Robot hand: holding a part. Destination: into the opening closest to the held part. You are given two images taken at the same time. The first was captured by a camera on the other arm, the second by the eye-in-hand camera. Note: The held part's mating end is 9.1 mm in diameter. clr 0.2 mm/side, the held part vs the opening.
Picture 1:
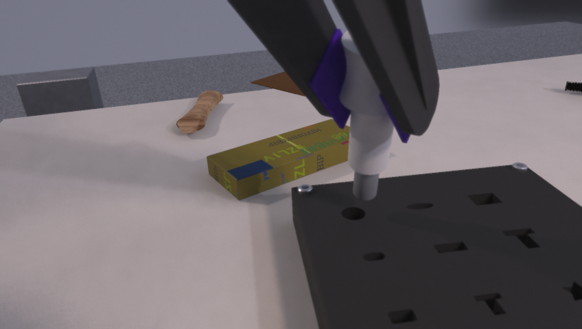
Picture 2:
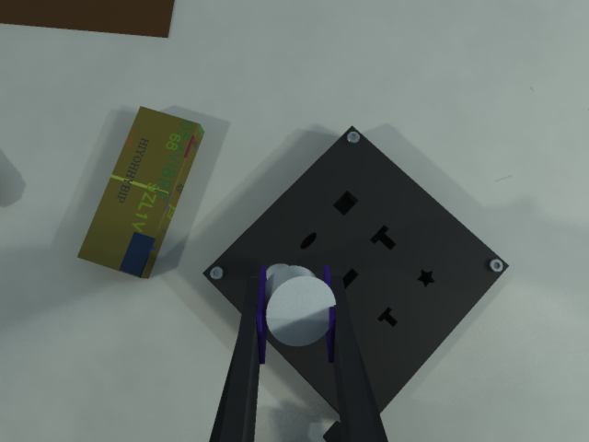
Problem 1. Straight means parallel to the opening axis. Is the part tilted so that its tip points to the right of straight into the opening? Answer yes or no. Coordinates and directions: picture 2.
no

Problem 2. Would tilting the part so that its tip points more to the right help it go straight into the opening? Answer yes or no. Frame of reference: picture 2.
yes

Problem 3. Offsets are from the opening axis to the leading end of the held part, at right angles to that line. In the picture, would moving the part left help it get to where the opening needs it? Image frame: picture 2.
Yes

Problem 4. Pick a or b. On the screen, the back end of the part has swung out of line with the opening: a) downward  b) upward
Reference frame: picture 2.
a

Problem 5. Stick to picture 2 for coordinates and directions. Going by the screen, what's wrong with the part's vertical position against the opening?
It's high

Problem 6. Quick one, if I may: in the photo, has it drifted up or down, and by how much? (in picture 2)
Up, 2.9 mm

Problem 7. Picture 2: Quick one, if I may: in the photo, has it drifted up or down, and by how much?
Up, 2.9 mm
